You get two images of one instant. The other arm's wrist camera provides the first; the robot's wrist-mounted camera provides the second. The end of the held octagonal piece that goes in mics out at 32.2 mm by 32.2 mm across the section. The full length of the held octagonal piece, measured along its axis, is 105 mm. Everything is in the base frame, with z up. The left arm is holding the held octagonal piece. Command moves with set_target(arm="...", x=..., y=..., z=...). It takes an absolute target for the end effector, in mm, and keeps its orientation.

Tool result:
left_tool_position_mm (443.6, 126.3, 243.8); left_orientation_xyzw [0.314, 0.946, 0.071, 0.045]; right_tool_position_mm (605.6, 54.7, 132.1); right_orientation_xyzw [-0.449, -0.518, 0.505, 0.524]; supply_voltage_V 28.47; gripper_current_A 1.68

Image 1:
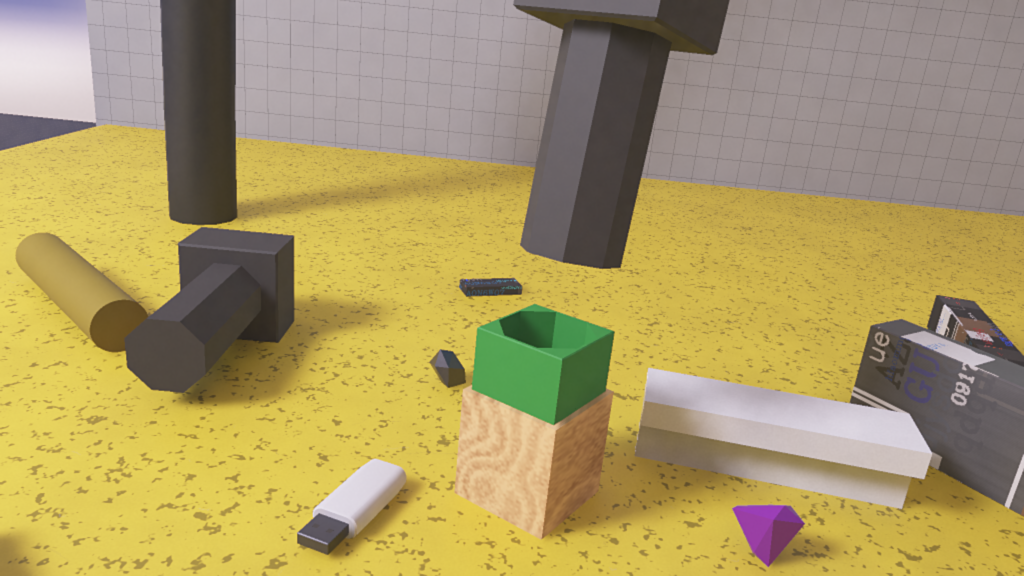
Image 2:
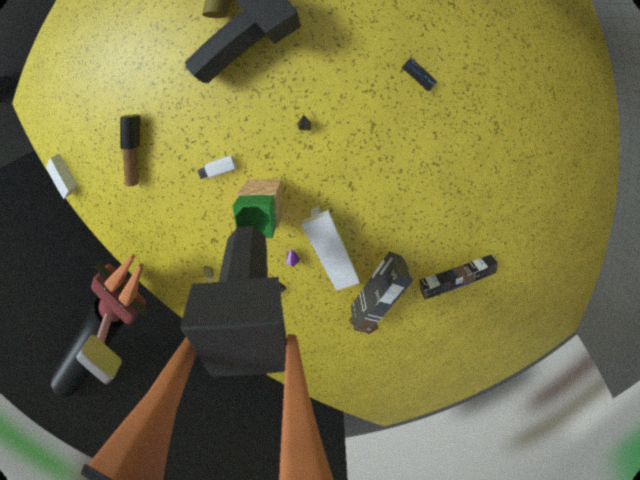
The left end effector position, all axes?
(443.6, 126.3, 243.8)
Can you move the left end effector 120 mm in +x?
set_target(arm="left", x=563.6, y=126.3, z=243.8)
